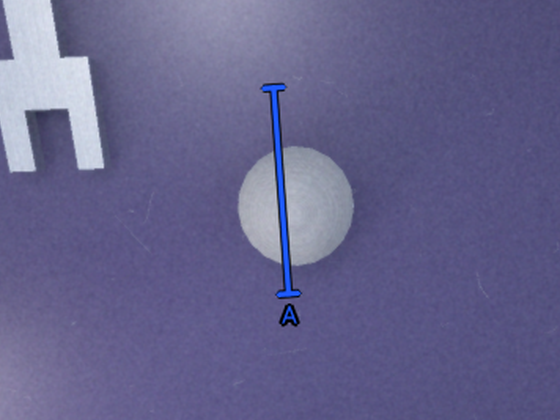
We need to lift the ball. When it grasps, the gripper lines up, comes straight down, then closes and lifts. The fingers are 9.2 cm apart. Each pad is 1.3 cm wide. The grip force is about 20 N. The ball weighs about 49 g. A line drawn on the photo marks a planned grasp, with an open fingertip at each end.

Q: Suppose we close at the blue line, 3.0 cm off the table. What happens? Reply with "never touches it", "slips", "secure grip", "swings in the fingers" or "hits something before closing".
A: secure grip
